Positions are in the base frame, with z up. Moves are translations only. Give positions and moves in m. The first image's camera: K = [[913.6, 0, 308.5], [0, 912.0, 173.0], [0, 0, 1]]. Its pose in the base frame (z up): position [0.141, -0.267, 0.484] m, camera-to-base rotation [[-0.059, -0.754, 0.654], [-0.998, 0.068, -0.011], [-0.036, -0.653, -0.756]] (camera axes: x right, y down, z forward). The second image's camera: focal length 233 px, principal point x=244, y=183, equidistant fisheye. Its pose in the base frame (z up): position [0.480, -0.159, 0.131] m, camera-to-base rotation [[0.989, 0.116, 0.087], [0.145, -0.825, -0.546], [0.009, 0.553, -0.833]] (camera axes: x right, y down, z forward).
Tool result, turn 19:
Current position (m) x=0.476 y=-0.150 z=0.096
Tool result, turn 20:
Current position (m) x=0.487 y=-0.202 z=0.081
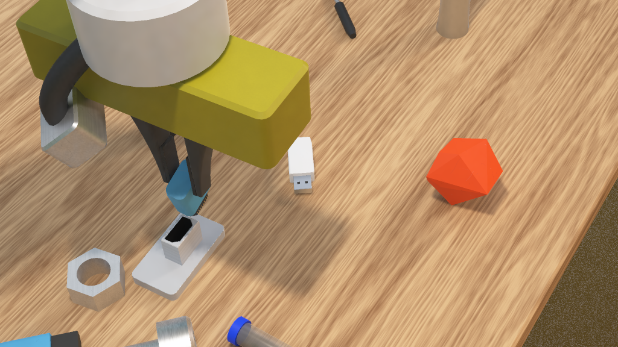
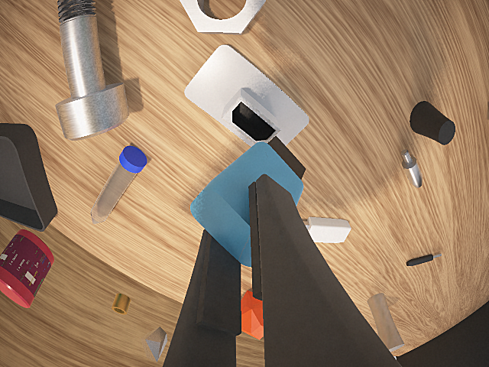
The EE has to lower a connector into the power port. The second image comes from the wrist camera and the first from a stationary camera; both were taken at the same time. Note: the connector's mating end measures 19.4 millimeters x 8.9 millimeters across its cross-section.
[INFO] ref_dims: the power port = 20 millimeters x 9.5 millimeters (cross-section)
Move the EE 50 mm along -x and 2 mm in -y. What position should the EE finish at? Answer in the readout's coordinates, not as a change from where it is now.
x=0.437 y=-0.204 z=0.081

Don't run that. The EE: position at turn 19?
x=0.476 y=-0.150 z=0.096

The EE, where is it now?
x=0.487 y=-0.202 z=0.081

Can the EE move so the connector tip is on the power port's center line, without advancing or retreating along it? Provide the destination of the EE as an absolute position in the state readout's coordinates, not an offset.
x=0.471 y=-0.191 z=0.081
